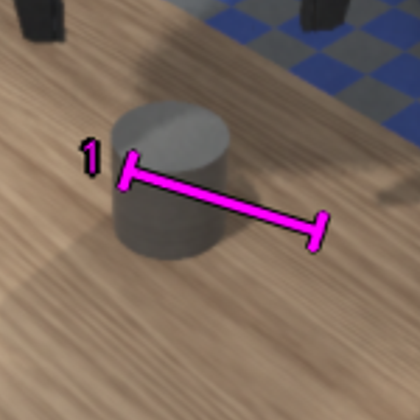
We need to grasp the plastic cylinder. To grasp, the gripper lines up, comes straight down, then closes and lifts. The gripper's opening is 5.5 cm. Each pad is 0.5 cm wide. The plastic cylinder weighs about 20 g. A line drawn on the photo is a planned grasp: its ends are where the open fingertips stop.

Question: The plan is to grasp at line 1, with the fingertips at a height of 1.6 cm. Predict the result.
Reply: A finger hits the plastic cylinder on the way in.
